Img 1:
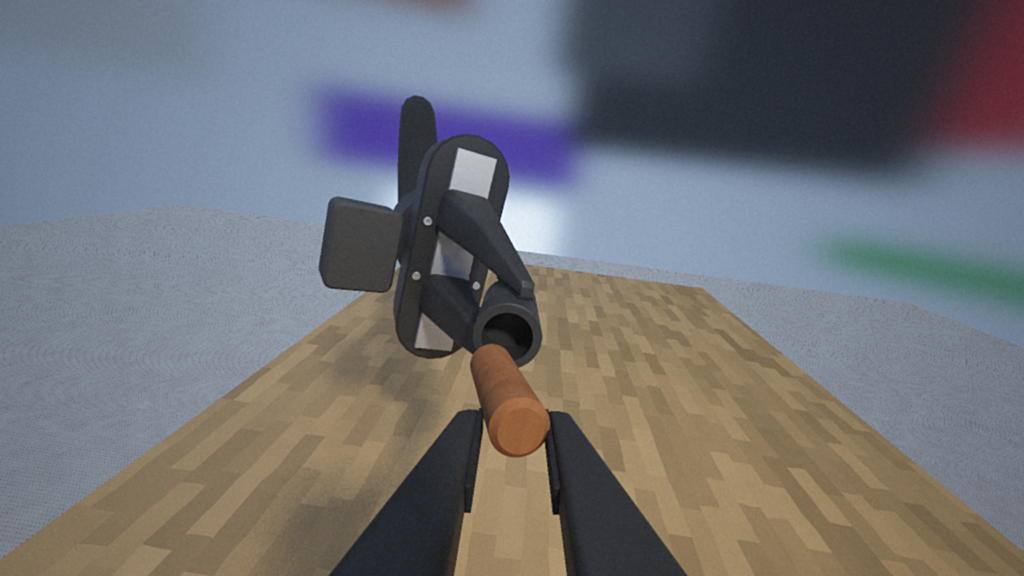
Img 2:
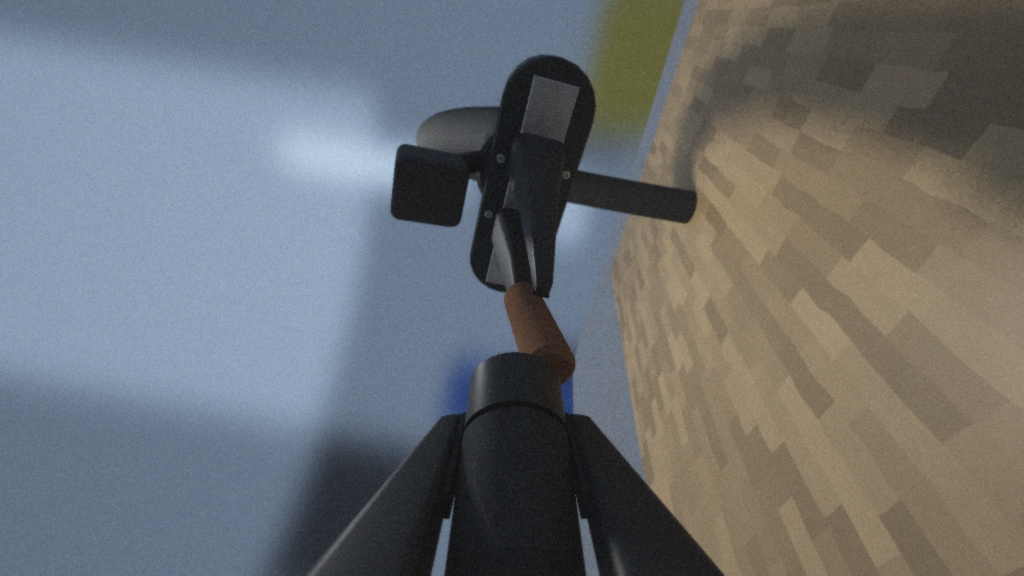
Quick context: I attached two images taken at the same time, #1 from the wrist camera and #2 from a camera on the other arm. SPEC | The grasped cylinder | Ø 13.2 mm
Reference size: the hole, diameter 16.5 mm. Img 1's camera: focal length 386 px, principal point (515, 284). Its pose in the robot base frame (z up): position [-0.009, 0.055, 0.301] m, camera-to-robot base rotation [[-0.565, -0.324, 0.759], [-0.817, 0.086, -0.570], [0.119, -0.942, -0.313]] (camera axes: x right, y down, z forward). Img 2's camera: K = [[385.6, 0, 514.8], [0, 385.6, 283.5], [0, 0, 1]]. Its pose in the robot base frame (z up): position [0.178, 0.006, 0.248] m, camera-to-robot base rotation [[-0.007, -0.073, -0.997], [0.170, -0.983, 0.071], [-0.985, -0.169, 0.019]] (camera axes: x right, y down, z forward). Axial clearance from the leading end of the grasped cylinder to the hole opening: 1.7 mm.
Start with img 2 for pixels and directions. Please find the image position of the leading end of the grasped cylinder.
(551, 370)
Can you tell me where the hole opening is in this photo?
(515, 384)
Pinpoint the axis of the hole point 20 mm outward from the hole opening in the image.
(515, 333)
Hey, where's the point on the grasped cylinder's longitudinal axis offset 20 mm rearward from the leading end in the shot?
(535, 331)
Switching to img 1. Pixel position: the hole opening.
(507, 337)
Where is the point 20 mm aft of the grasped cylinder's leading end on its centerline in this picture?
(500, 385)
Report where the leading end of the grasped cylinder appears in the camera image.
(490, 362)
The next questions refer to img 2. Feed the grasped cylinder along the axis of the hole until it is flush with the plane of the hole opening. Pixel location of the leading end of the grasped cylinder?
(552, 375)
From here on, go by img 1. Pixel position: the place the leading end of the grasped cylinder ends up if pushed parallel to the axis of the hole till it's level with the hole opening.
(490, 360)
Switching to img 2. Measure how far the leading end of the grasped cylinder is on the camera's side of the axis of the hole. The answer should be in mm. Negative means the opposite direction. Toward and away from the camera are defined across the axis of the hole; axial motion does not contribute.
2.7
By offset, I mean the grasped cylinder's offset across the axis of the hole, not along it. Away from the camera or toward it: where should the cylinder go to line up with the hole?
Away from it
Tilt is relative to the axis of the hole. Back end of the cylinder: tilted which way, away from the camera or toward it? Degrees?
Away from the camera, 10°
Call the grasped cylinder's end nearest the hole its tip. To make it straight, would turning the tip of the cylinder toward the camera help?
No
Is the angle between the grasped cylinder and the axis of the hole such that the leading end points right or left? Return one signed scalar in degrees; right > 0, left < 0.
9
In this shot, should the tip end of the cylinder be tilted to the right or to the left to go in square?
It should be tilted to the left.
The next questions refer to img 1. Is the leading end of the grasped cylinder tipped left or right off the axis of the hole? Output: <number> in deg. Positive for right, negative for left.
-11
